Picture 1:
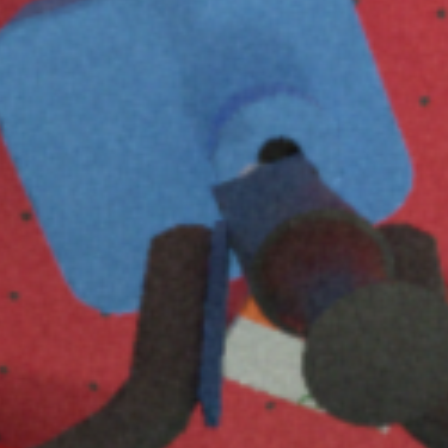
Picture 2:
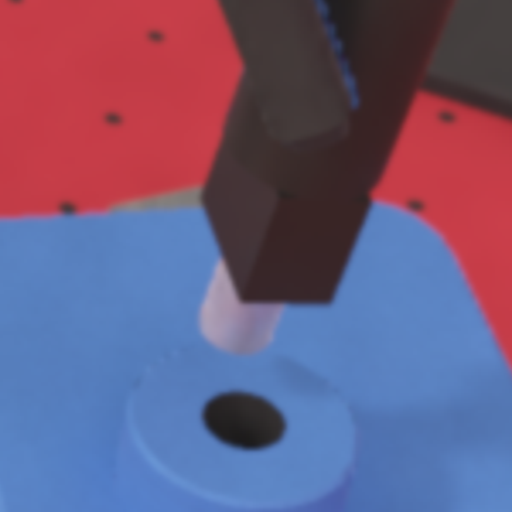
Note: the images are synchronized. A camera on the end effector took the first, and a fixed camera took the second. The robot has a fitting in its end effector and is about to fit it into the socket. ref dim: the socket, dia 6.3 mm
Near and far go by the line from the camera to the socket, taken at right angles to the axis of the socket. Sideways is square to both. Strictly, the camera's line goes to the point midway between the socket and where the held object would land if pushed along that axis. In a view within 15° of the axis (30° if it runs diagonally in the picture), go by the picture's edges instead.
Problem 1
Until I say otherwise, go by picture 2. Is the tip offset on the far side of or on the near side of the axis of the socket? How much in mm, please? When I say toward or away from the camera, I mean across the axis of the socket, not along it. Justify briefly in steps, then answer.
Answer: Picture 2: tip at (234, 330), socket at (244, 420)
Picture 1: tip at (257, 184), socket at (280, 158)
Let g be the gap along the axis, d the offset away from picture 2's camera, and s the offset to the right in picture 2
s ≈ -2.1 mm
In picture 2 it looks 6.4 mm out along the axis: 0.73 g + 0.68 d = 6.4
In picture 1 it looks 1.4 mm out along the axis: 0.32 g - 0.53 d - 0.78 s = 1.4
Solving: g = 5.3 mm, d = 3.7 mm
=> far side, 3.7 mm
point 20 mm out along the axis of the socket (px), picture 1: (310, 205)
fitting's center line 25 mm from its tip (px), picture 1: (289, 230)
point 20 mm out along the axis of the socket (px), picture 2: (289, 216)
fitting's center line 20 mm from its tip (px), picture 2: (312, 124)
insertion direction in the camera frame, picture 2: [-0.06, 0.78, 0.62]
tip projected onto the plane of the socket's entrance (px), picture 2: (222, 382)
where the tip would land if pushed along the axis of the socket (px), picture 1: (251, 172)
